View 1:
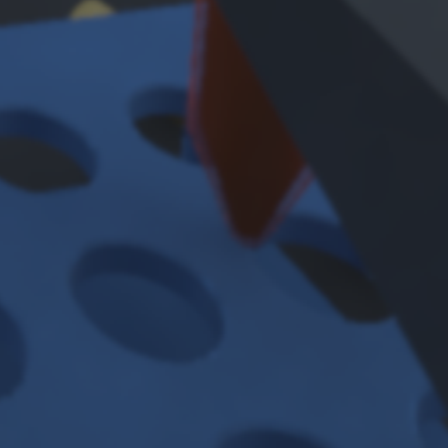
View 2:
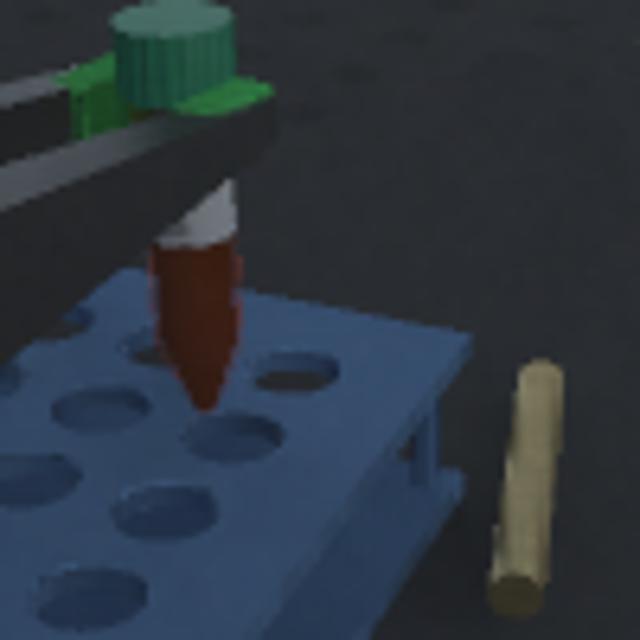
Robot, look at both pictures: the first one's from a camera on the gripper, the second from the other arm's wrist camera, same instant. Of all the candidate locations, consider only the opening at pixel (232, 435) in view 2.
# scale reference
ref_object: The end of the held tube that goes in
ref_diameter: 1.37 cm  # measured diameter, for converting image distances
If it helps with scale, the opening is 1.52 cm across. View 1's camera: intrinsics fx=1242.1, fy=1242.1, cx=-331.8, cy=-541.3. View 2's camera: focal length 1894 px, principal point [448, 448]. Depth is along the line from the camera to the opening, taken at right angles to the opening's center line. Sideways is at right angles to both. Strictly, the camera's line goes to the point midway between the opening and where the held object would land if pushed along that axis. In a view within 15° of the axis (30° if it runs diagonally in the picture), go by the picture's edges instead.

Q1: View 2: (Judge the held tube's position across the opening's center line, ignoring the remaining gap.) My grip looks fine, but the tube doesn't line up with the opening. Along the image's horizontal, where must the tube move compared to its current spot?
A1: To the right of it.
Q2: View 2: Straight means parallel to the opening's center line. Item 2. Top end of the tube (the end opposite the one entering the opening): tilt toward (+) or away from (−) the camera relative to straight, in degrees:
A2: -2°
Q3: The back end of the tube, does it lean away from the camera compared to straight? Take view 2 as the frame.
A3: Yes
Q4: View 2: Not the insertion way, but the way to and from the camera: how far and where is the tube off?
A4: 7 mm too far from the camera
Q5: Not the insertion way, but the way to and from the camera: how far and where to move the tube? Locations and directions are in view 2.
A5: 7 mm closer to the camera
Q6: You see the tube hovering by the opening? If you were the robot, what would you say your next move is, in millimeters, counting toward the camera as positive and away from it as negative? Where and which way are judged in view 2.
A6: +7 mm
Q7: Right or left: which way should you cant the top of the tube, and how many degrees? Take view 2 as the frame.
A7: Right, 2 degrees
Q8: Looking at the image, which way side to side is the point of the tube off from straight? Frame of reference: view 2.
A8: Right
